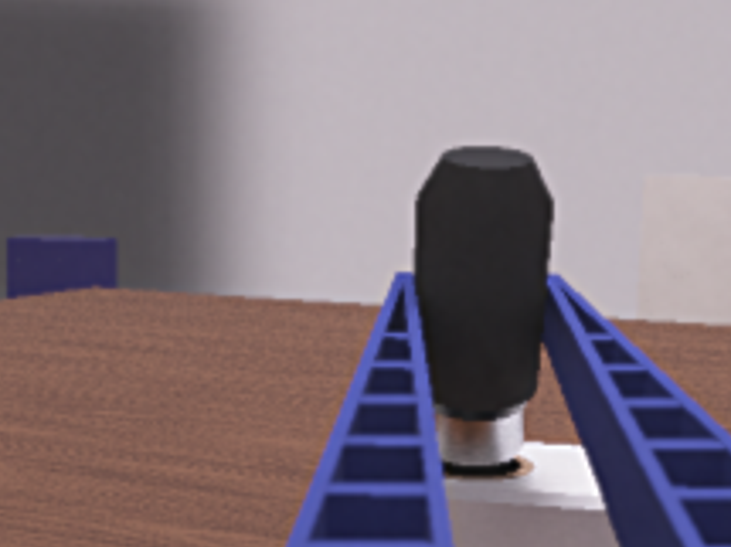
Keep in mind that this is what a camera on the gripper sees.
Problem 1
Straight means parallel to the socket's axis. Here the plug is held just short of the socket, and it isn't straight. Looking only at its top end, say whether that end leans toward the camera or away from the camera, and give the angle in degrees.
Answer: Toward the camera, 16°

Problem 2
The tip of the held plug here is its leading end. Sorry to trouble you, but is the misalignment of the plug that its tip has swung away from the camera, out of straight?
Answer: Yes
